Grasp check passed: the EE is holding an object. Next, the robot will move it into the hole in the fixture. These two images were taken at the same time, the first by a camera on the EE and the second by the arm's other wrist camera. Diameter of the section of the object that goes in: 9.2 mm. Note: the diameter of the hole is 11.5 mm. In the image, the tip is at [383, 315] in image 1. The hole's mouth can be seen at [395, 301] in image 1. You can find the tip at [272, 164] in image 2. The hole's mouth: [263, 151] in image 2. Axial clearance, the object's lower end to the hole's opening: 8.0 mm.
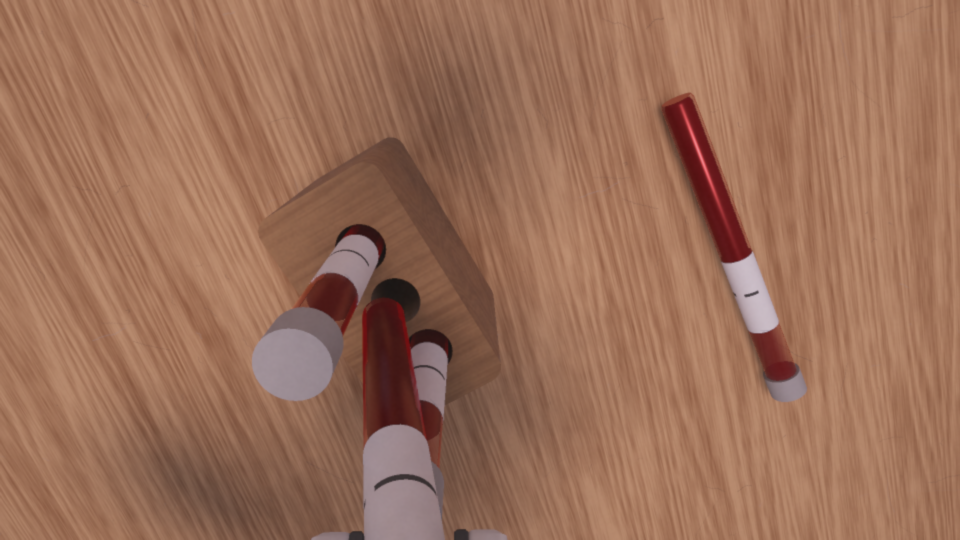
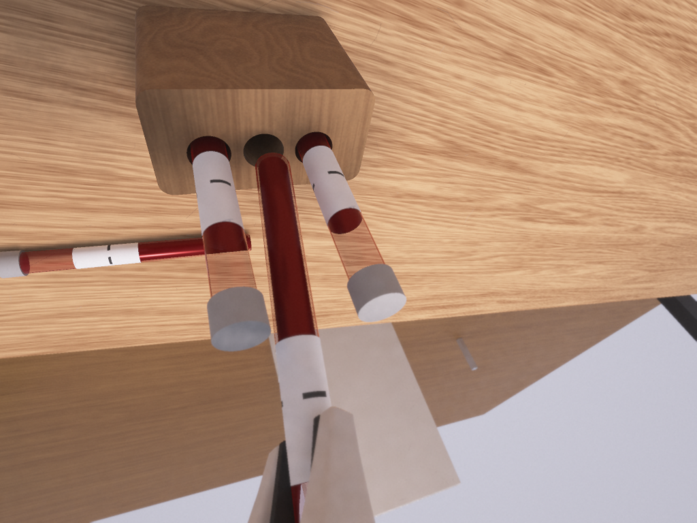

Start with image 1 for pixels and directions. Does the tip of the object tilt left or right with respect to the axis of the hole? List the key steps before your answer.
Tip at [383, 315]
50 mm back along its center line: [395, 450]
If it were straight, that would be at [337, 450]
The difference has a component of 55.9 px right
At about 6.99 px/mm, that's 55.9 / 6.99 = 8.0 mm
Its rear end leans asin(8.0 / 50) = 9° that way, so its tip points left
Answer: Left

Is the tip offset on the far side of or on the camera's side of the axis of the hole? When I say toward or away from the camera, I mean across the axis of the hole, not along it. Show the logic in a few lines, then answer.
Image 1: tip at [383, 315], hole at [395, 301]
Image 2: tip at [272, 164], hole at [263, 151]
Let g be the gap along the axis, d the offset away from image 1's camera, and s the offset to the right in image 1
s ≈ -1.7 mm
In image 1 it looks 3.8 mm out along the axis: 0.38 g + 0.92 d + 0.01 s = 3.8
In image 2 it looks 3.7 mm out along the axis: 0.6 g - 0.71 d + 0.36 s = 3.7
Solving: g = 8.1 mm, d = 0.8 mm
Answer: Far side

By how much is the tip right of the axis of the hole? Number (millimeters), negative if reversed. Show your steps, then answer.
Tip at [383, 315], hole at [395, 301]
Gap along the axis ≈ 8.0 mm
Pushed straight in, it lands at [387, 302]
Its miss has a component of 7.3 px left
Scale that way ≈ 4.34 px/mm
Offset = 7.3 / 4.34 = 1.7 mm
Answer: -1.7

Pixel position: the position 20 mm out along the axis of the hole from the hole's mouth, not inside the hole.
[384, 337]

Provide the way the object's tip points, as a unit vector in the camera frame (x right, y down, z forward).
[-0.18, -0.32, 0.93]

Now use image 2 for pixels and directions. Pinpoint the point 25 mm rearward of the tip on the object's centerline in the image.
[283, 241]

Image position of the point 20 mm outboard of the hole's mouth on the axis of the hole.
[278, 199]

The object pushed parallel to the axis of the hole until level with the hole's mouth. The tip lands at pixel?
[266, 146]

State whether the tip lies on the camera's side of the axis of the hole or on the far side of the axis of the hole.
Camera's side

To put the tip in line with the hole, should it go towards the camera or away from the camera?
Away
